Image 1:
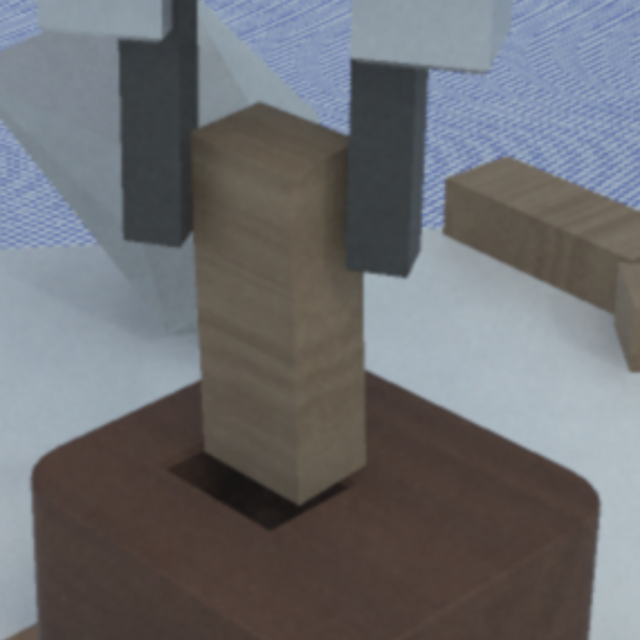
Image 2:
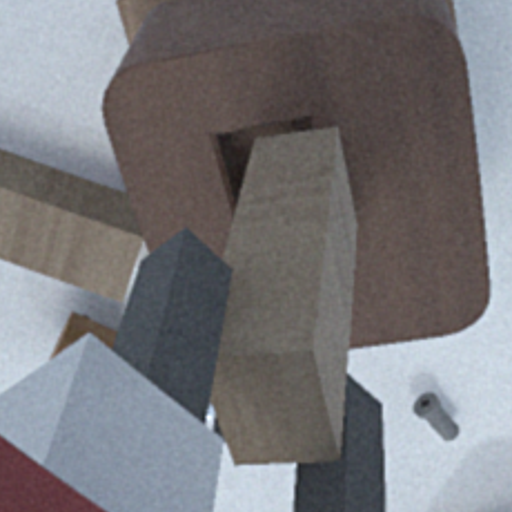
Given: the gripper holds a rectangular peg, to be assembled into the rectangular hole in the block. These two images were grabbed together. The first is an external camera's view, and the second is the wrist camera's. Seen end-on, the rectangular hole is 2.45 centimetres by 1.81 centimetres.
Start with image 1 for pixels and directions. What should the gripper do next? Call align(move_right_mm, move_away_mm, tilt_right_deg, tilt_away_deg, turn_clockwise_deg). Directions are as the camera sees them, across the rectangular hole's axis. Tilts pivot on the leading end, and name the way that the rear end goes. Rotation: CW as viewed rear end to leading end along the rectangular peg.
align(-4.6, -4.1, 2, 2, 0)
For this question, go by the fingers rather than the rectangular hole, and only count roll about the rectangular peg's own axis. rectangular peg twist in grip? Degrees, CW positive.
+29.6°
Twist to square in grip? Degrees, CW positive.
-29.6°
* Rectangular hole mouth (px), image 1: [256, 473]
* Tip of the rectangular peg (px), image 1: [284, 457]
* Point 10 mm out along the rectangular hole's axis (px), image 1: [256, 421]
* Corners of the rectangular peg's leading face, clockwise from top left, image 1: [204, 451], [270, 414], [365, 464], [298, 505]
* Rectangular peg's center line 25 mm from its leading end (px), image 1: [280, 327]
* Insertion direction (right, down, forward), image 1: [0.03, 0.91, 0.40]
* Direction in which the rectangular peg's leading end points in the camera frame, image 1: [0.07, 0.90, 0.44]
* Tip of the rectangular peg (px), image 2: [307, 182]
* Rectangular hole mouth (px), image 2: [276, 184]
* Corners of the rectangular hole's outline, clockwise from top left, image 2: [215, 136], [310, 120], [333, 229], [244, 242]
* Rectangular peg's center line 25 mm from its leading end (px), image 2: [295, 262]
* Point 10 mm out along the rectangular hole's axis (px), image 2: [272, 213]
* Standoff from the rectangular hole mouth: 0.0006 m
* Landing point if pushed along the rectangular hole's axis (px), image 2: [307, 181]
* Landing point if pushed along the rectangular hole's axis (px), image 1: [284, 460]
